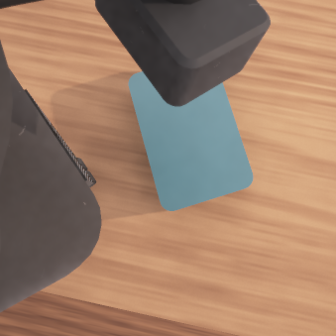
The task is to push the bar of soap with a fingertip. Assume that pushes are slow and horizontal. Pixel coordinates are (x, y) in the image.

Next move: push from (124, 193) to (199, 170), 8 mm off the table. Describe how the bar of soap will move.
It slides, and turns counterclockwise by about 30° (seen from above).

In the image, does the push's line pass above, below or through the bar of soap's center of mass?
Below it

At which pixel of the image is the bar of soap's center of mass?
(190, 132)
